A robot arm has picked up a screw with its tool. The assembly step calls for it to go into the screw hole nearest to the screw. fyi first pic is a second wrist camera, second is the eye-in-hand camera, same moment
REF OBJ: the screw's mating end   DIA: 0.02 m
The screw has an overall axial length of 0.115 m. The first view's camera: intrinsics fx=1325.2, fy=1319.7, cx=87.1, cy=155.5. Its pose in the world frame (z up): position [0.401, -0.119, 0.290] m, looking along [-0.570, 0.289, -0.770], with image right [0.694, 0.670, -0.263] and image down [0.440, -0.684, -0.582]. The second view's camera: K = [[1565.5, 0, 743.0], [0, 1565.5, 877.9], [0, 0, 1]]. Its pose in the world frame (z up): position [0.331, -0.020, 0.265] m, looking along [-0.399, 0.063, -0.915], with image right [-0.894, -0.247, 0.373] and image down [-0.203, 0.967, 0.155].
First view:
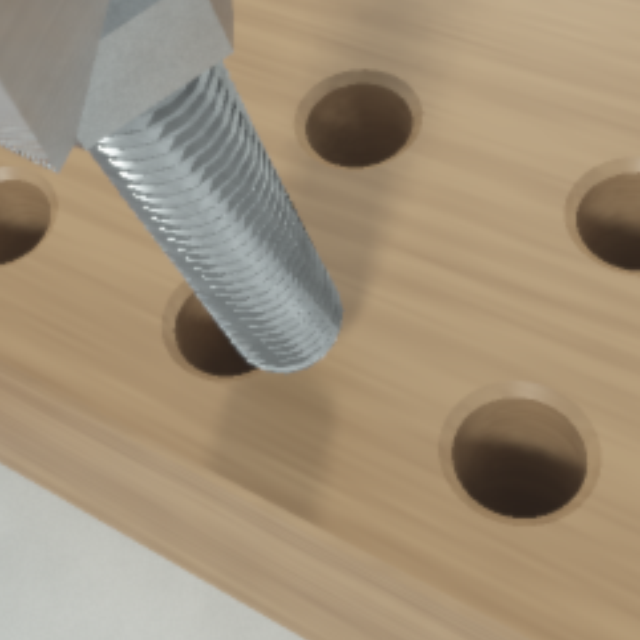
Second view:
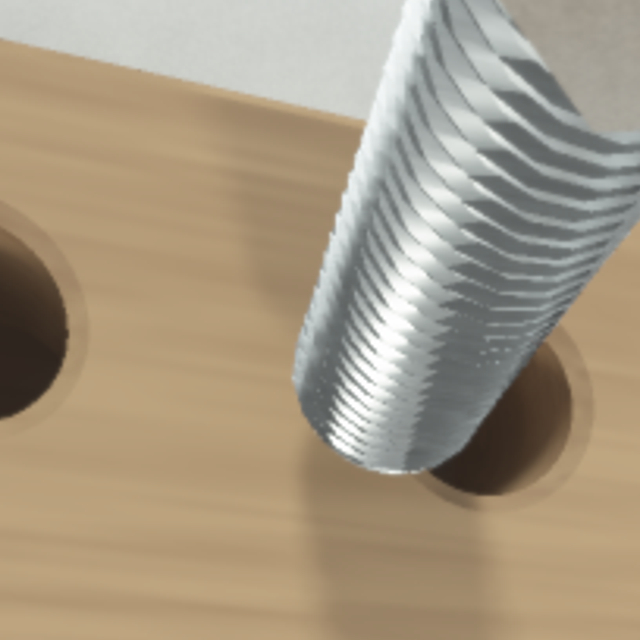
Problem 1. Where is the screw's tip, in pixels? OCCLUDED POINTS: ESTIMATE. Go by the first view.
(286, 319)

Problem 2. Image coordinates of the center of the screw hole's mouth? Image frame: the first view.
(228, 319)

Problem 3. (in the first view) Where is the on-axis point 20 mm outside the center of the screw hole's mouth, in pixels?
(206, 262)

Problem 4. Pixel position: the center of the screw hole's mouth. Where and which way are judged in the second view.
(489, 401)

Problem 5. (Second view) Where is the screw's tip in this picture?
(387, 384)

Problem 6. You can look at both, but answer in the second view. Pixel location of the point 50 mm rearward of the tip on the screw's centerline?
(494, 185)

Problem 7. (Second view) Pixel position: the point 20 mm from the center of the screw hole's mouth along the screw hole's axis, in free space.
(533, 377)

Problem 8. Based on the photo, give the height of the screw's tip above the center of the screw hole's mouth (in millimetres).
8.2 mm

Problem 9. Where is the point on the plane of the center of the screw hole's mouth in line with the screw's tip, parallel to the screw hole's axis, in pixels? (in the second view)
(375, 394)

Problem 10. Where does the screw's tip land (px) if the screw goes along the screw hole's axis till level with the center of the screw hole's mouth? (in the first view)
(293, 342)

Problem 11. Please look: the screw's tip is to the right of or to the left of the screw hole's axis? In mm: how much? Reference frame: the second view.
Left, 12.7 mm

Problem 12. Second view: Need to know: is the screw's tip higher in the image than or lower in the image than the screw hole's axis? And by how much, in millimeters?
Higher, 0.1 mm

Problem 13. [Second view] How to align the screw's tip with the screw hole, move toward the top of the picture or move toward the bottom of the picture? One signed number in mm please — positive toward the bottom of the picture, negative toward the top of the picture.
0.1

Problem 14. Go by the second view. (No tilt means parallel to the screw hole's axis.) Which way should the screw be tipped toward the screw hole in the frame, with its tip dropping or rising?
rising

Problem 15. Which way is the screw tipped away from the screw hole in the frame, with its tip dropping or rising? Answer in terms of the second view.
dropping

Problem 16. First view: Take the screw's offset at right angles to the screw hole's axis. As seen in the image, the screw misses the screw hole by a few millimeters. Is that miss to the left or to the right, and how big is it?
To the right, 9.6 mm

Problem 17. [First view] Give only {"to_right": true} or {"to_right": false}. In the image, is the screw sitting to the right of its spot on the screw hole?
{"to_right": true}

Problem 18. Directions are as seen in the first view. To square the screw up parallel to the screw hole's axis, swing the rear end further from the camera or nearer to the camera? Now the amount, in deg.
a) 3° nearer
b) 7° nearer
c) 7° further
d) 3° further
c
